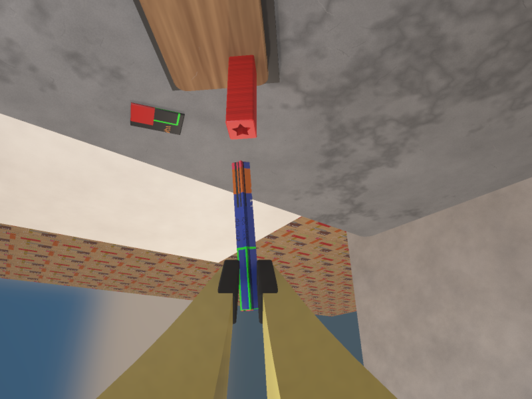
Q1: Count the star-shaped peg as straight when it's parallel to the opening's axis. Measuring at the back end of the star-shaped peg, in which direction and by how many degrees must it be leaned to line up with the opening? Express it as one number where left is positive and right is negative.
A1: +5°

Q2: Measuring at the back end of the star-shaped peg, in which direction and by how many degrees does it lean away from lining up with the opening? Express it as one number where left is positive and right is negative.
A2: -5°

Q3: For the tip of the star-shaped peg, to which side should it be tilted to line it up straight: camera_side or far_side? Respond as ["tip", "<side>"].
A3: ["tip", "far_side"]

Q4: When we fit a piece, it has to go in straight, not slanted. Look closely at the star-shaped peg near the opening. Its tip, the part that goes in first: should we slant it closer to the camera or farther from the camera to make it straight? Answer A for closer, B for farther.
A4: B

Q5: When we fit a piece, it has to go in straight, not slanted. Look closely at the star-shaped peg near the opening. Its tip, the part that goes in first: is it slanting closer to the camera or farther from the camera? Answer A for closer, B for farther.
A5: A
